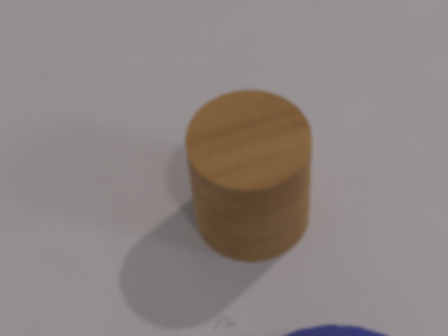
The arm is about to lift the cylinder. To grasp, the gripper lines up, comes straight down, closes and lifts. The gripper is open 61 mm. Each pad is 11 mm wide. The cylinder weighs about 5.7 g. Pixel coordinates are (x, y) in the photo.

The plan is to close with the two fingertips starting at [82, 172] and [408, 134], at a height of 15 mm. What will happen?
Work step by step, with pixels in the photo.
Way in: clear.
The fingers overlap it by 9 mm from their tips.
Width at the pads: 21 mm
Once gripped, the pads press on it head-on.
Weight: about 5.7 g
Center of mass: [250, 177], 3 mm horizontally from the middle of where it's gripped
The pads can hold that.
Answer: It's held firmly, and lifts cleanly.
